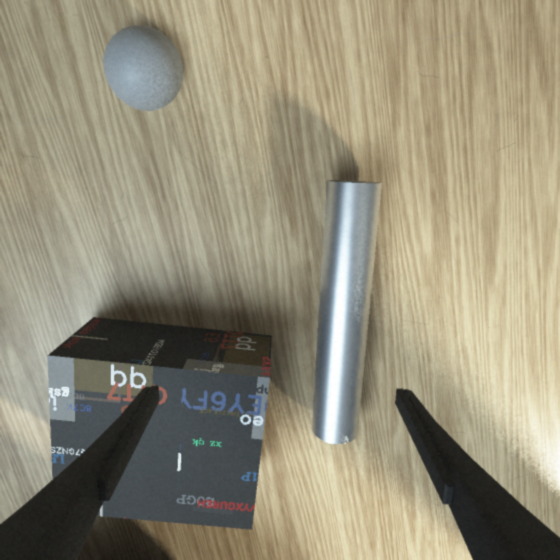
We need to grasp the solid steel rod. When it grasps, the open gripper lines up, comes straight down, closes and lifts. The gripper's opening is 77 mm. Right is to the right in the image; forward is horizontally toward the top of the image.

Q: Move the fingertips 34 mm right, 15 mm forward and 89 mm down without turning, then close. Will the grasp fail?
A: No.

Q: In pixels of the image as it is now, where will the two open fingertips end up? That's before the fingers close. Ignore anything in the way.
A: (269, 277) and (418, 279)

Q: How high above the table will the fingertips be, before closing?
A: 6 mm
